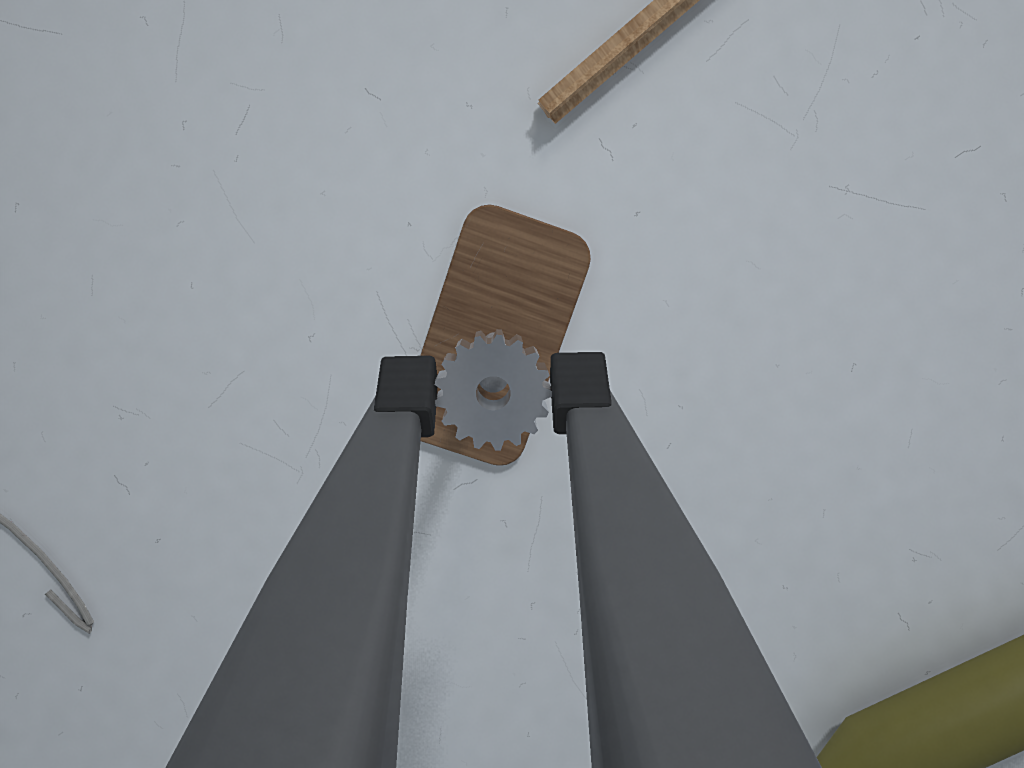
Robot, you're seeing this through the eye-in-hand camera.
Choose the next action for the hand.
It's lined up and straight, so guide it straight on.

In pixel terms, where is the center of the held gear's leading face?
[493, 384]

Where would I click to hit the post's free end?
[493, 377]

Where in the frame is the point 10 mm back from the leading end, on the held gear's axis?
[493, 392]

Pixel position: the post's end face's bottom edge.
[493, 392]

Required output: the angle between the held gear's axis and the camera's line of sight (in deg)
10°

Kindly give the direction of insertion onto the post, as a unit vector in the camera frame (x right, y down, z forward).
[-0.02, -0.17, 0.98]

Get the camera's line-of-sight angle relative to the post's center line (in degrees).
9°

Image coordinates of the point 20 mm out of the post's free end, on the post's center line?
[492, 394]

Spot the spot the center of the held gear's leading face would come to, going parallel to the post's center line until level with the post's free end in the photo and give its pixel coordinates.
[493, 378]

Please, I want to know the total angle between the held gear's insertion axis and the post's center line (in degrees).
0°
